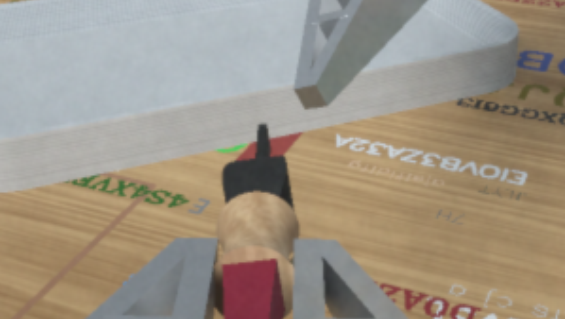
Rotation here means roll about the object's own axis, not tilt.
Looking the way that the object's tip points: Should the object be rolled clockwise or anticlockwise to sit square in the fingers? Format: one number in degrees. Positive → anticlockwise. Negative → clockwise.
-8
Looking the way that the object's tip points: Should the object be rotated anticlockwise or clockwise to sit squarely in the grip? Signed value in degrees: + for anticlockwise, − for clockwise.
-8
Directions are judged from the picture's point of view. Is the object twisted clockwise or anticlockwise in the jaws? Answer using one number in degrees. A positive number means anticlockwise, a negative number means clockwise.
8
